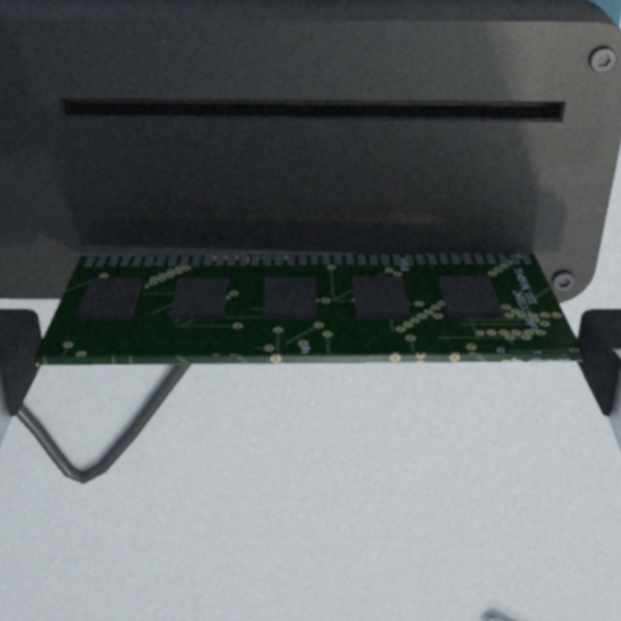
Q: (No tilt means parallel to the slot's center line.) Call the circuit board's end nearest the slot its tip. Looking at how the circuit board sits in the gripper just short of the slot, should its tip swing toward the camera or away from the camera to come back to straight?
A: Its tip should swing 3° toward the camera.

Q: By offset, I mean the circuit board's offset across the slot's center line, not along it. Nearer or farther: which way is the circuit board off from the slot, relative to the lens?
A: Farther

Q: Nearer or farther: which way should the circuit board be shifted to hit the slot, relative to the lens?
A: Nearer

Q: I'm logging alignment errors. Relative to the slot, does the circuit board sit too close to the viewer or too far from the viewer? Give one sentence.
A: It sits too far from the viewer.

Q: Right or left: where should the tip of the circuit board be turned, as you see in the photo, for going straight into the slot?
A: right
